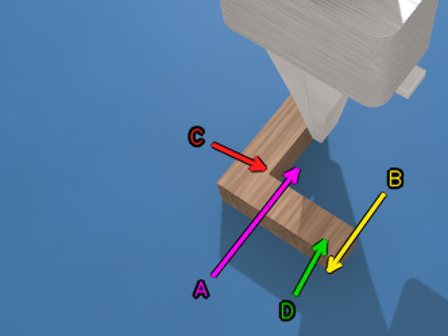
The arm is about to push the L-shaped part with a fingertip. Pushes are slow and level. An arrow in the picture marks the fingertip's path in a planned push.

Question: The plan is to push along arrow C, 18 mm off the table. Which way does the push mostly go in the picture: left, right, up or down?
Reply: right

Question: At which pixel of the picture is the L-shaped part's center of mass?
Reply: [286, 181]

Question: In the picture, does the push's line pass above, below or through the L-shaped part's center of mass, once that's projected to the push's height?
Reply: Through it

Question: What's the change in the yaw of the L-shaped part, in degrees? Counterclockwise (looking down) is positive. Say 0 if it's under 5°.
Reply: 0
